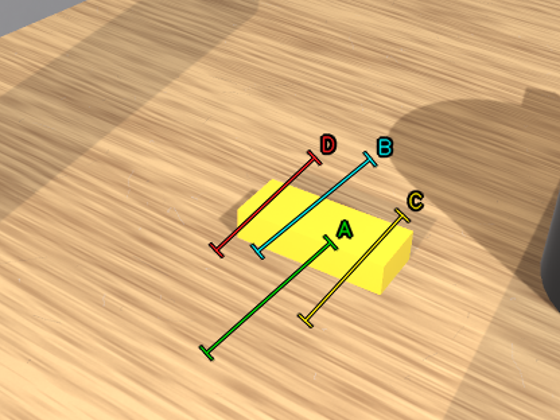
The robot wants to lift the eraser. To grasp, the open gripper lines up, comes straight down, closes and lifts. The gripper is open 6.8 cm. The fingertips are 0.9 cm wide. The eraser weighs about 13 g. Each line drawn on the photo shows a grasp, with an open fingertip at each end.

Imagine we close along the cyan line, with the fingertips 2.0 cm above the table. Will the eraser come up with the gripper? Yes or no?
No
